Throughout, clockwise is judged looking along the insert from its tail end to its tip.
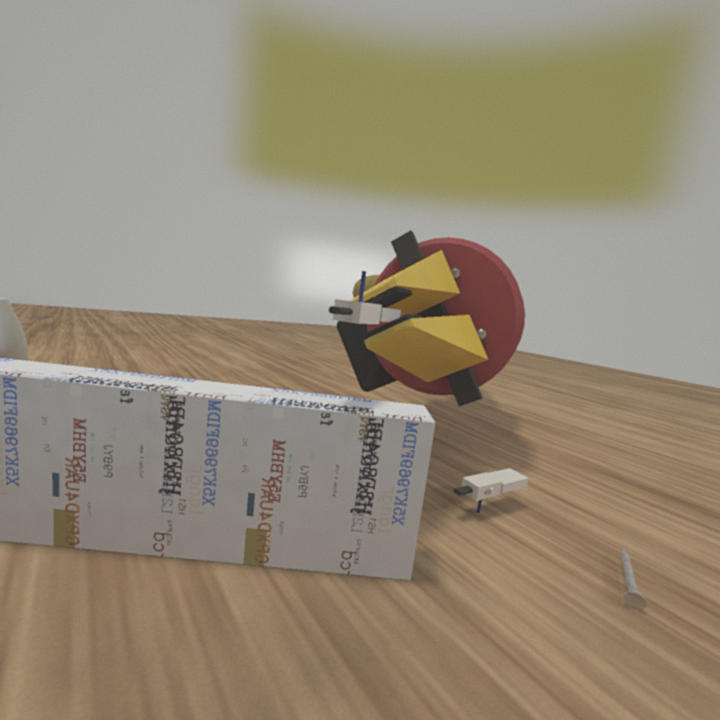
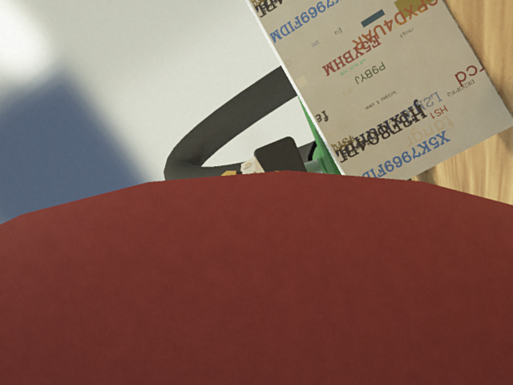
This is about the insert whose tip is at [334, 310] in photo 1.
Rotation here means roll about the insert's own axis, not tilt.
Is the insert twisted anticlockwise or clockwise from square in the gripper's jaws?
anticlockwise
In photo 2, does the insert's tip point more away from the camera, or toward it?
away
